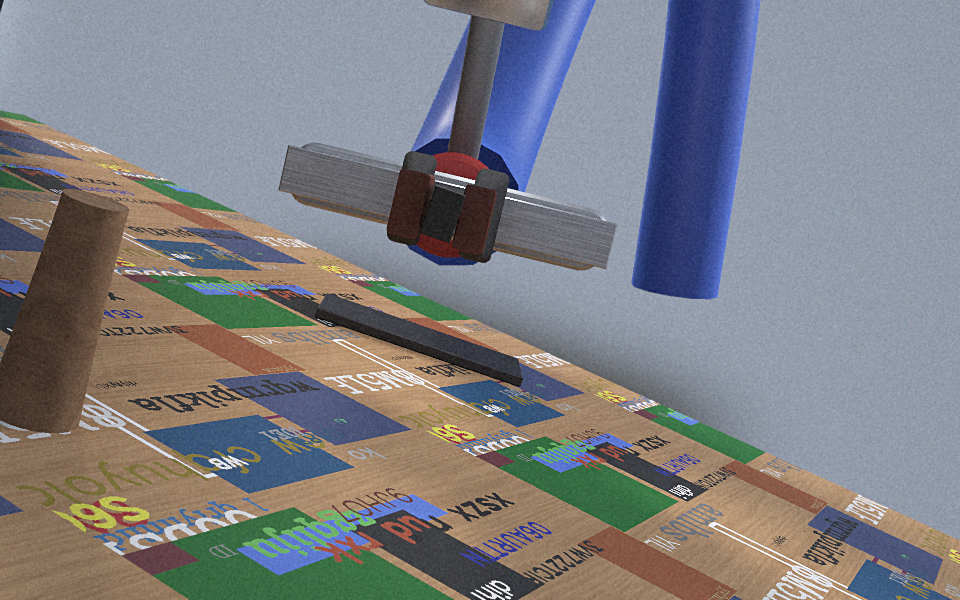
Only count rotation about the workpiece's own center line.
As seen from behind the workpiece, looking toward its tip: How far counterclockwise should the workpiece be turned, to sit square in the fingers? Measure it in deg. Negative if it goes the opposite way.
-6
